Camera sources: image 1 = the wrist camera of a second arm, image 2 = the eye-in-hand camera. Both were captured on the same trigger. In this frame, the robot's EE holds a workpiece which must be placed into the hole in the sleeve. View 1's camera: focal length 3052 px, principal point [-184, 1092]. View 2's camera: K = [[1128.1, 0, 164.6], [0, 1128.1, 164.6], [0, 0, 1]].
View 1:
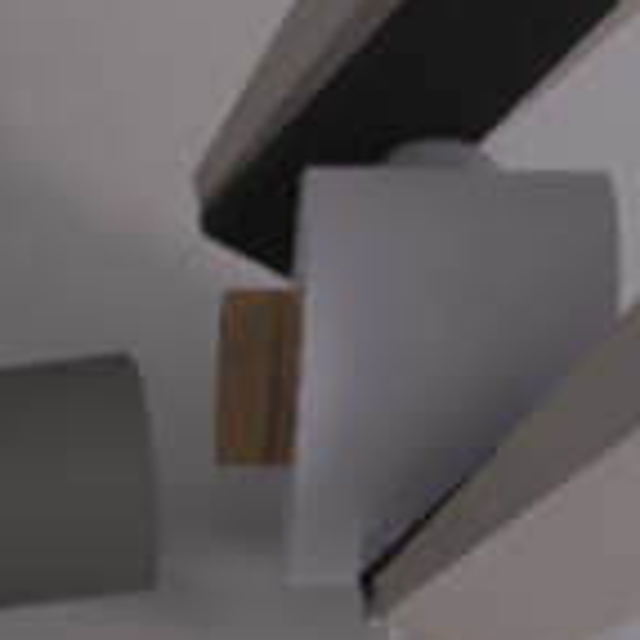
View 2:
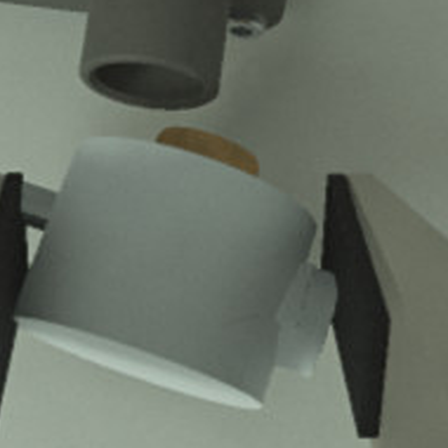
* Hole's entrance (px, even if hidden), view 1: [142, 471]
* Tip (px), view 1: [218, 377]
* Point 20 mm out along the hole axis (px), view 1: [410, 438]
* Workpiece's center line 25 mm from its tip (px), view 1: [555, 383]
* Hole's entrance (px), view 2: [148, 86]
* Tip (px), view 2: [209, 149]
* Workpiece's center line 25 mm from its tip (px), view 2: [142, 344]
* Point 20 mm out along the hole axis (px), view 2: [124, 243]
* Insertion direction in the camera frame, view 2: [0.13, -0.95, 0.28]
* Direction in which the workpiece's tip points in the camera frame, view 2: [0.32, -0.91, 0.27]
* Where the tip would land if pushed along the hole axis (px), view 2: [216, 94]
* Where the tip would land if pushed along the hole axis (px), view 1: [124, 388]
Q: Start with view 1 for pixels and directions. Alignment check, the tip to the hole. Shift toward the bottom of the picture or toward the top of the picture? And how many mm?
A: Down, 6.2 mm
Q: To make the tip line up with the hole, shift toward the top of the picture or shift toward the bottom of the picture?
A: Down
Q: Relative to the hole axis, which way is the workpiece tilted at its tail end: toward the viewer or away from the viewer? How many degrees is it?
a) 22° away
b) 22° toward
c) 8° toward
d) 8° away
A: c
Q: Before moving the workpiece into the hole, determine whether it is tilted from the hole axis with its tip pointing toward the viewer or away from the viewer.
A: Away
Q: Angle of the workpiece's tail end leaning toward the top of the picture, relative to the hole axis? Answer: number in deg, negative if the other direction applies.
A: -8
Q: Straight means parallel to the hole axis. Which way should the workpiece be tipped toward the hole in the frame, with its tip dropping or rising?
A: dropping
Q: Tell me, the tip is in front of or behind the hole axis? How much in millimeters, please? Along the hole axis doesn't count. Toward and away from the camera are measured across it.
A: Behind, 5.8 mm
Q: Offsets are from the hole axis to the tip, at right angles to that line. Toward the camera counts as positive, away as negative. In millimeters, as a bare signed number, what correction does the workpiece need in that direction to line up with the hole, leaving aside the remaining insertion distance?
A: 5.8
